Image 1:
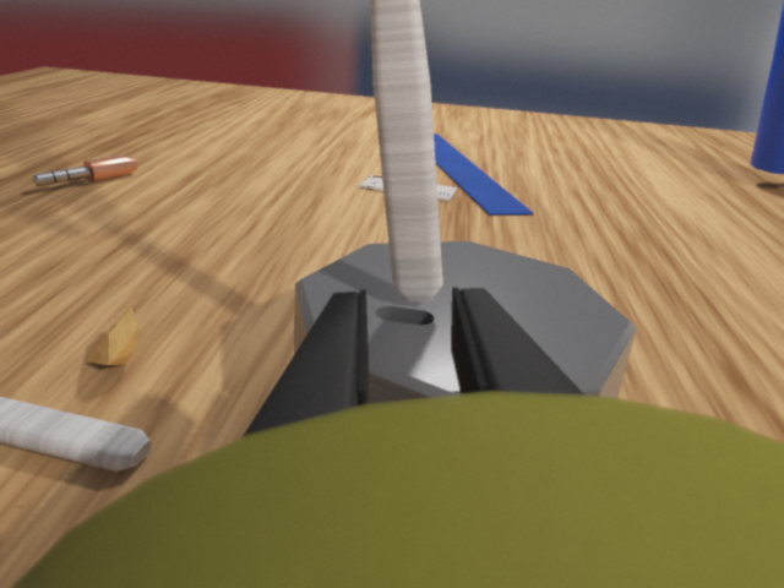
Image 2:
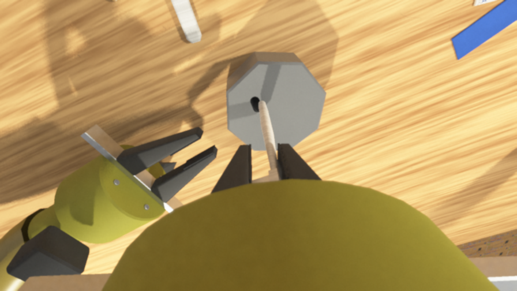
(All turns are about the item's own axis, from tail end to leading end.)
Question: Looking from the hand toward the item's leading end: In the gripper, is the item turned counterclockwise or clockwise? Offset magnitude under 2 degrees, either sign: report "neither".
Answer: Counterclockwise

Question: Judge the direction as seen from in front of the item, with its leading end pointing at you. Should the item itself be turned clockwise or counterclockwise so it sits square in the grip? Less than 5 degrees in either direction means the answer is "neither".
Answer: Counterclockwise

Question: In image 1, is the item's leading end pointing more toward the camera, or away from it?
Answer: Away
